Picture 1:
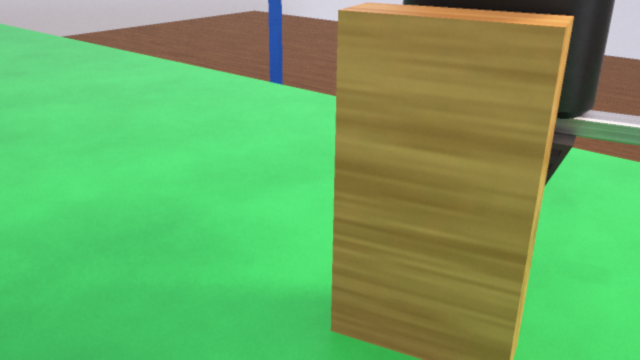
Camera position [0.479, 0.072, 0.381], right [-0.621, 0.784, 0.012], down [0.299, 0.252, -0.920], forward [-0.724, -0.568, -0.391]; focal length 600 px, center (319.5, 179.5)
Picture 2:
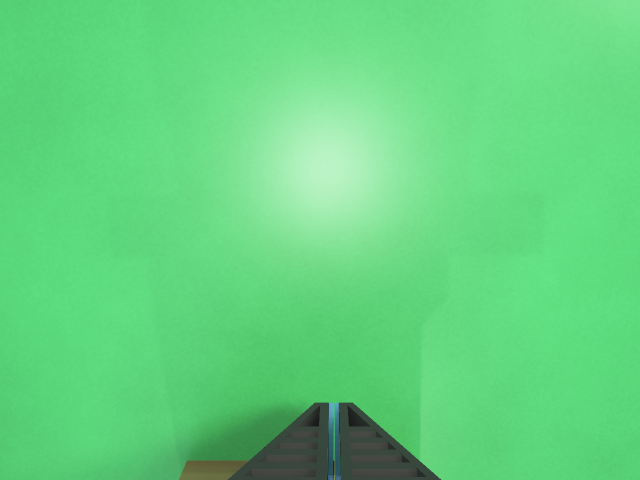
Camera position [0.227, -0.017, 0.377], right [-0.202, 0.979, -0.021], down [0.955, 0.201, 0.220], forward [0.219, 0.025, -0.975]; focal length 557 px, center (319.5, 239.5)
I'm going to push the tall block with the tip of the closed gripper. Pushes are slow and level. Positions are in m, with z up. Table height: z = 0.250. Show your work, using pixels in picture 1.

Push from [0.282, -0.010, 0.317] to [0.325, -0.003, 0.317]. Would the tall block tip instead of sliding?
Center of mass: [436, 194]
Path: [480, 121] to [441, 159]
The push is 0.067 m up, and the edge of the base is 0.011 m past the center of mass.
Tipping takes table friction over about 0.2, and most tables have more.
Answer: Yes.
